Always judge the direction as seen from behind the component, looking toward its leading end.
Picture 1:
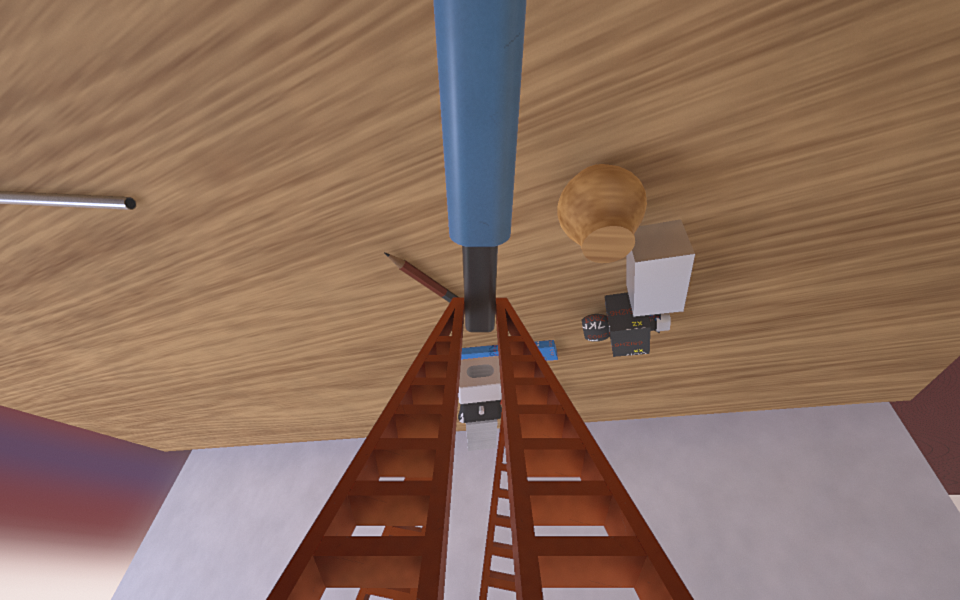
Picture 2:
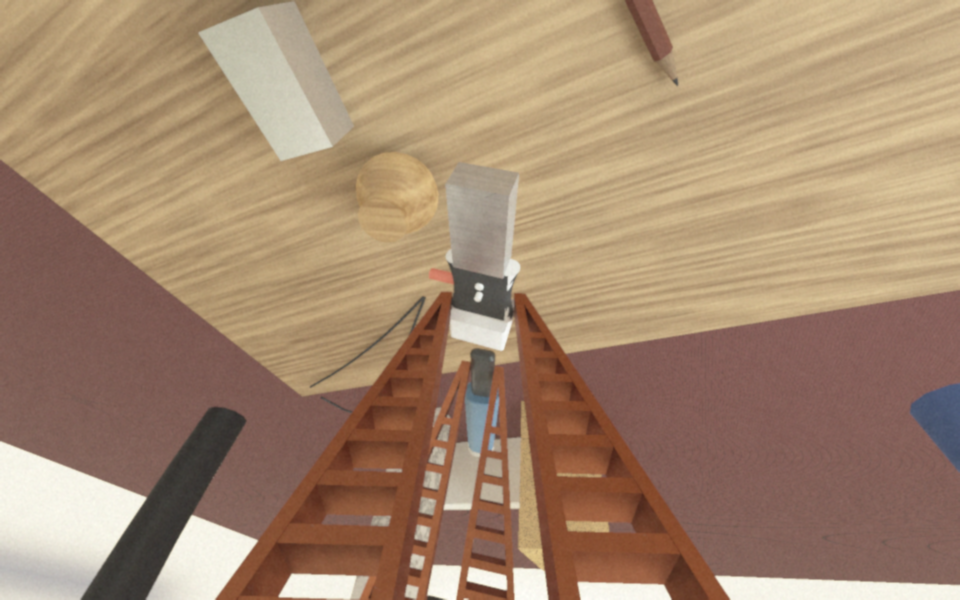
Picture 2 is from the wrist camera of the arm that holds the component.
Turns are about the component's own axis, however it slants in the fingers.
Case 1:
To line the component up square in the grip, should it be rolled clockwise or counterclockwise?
counterclockwise
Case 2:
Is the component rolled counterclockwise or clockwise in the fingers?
clockwise
